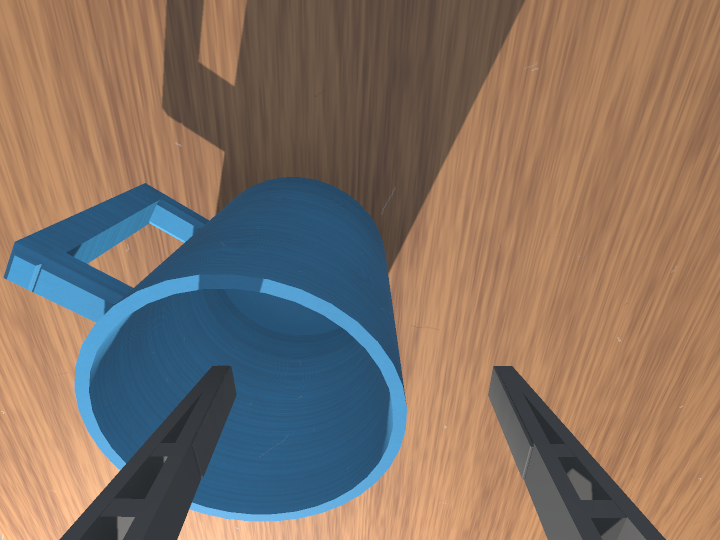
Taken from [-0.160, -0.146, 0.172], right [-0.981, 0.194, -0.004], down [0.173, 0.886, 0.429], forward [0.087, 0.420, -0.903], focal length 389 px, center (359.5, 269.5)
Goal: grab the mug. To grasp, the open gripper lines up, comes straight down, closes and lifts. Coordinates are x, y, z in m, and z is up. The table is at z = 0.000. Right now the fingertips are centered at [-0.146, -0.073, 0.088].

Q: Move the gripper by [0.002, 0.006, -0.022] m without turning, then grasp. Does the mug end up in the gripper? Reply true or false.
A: true
